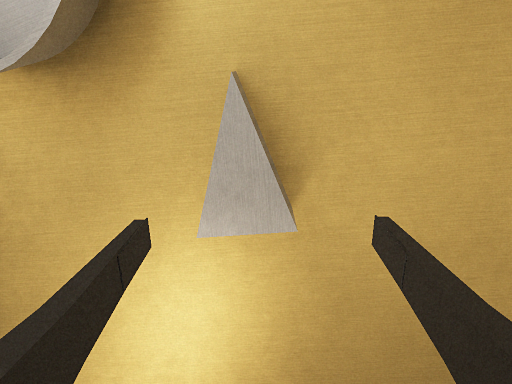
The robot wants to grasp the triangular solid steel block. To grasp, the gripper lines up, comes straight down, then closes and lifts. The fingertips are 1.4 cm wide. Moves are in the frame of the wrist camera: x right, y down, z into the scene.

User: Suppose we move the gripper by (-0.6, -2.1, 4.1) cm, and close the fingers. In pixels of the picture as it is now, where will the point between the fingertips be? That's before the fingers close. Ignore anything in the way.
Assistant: (248, 183)

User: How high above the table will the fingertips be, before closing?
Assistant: 2.0 cm

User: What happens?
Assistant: It's held firmly, and lifts cleanly.
